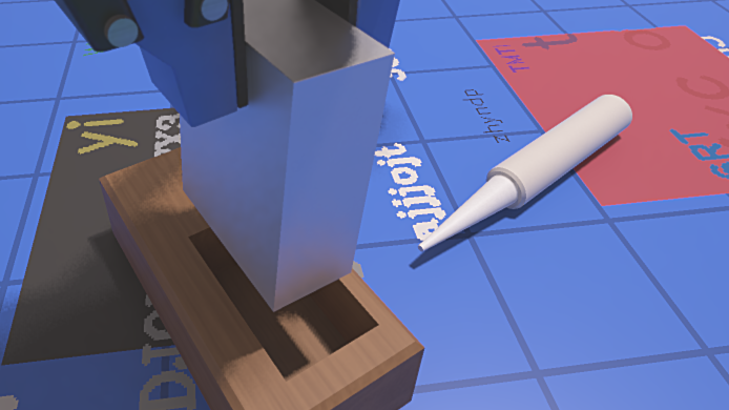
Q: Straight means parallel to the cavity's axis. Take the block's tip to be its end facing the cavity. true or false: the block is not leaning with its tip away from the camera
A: true
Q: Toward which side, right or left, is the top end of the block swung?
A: right
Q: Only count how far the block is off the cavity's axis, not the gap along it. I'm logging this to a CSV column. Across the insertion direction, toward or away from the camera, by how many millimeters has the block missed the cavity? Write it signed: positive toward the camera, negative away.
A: -6.2
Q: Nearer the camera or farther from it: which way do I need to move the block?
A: Nearer the camera.
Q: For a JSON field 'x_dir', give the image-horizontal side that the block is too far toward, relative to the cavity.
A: left
